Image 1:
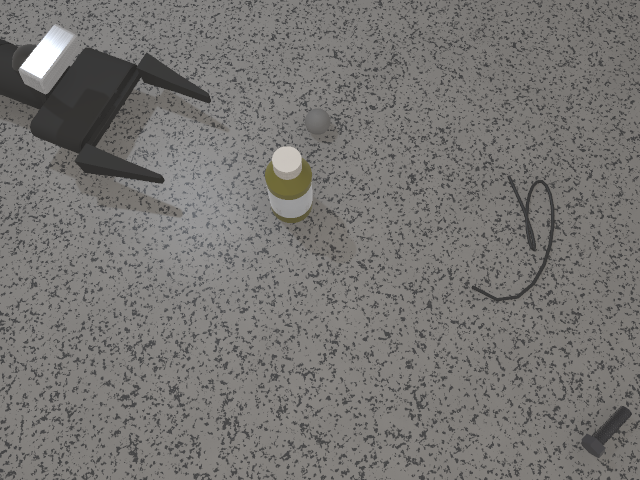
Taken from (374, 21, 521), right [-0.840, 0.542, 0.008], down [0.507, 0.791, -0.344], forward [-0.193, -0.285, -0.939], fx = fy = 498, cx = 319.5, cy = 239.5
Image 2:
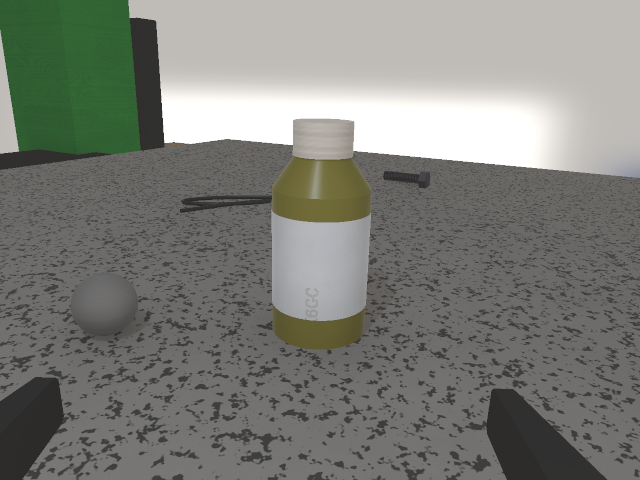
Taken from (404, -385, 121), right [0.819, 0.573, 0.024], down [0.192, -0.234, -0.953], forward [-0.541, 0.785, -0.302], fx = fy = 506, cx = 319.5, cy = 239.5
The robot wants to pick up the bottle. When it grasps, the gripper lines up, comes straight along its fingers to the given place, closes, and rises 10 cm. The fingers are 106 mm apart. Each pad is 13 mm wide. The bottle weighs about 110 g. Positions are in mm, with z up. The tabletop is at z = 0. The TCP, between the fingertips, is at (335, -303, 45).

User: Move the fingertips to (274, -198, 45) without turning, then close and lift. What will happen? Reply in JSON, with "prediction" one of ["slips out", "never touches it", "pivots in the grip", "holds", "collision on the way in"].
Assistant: {"prediction": "holds"}

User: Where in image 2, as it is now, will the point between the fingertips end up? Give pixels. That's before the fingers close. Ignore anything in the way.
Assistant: (319, 248)

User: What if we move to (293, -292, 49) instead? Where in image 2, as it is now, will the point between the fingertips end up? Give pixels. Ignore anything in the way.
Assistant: (191, 322)

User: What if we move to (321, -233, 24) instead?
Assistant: (364, 346)

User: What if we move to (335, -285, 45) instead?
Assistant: (317, 371)

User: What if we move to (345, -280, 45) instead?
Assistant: (357, 376)

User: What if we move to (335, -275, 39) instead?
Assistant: (335, 372)

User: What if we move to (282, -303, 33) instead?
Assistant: (143, 372)
